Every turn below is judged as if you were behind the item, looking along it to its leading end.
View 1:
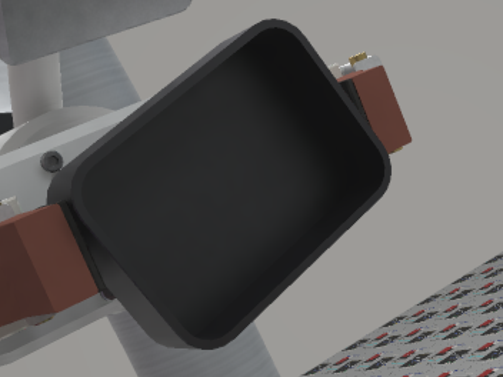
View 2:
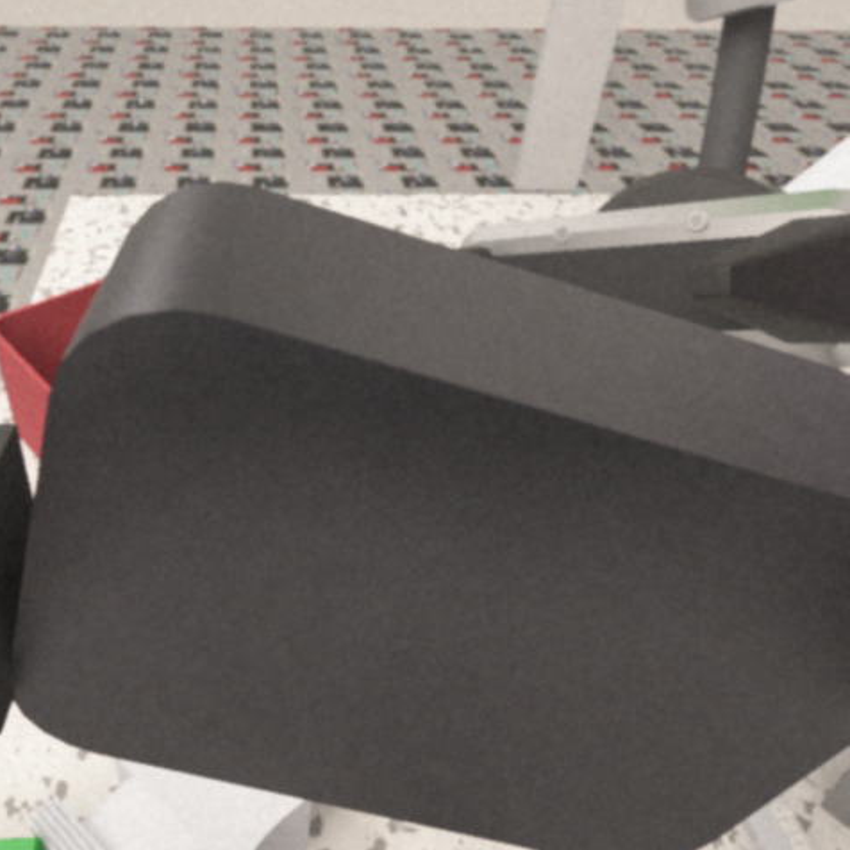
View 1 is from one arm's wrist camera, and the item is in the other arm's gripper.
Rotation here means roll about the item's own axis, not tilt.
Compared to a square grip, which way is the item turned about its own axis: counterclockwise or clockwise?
clockwise

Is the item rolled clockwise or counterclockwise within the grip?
clockwise
